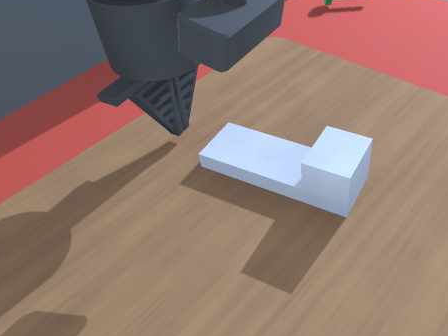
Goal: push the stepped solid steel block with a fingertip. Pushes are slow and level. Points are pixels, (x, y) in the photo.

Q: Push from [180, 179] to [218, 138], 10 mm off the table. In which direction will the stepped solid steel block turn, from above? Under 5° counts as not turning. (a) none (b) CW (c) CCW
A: b
